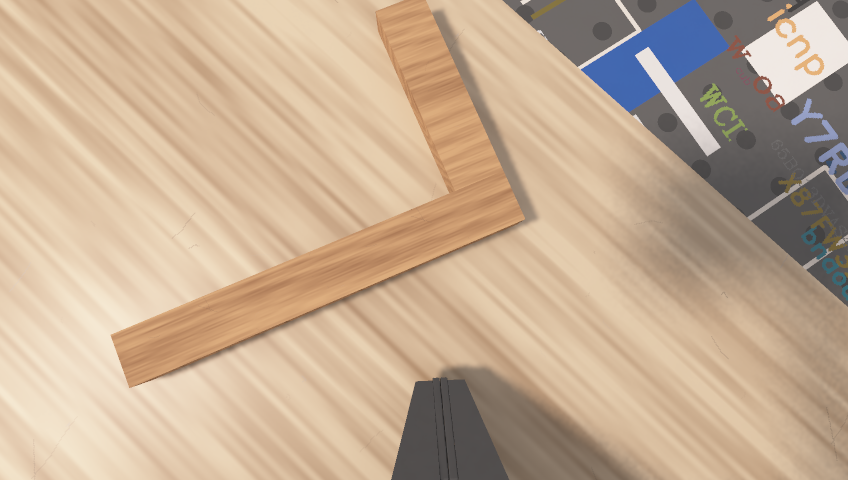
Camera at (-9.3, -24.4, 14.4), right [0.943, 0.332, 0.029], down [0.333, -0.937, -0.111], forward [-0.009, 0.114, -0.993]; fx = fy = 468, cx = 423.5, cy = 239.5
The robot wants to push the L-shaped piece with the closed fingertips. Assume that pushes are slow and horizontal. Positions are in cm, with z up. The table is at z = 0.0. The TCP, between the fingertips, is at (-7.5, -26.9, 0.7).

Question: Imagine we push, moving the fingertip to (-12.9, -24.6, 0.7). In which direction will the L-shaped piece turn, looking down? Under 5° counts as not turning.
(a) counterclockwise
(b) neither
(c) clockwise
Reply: c

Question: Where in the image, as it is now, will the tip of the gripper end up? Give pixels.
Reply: (290, 254)
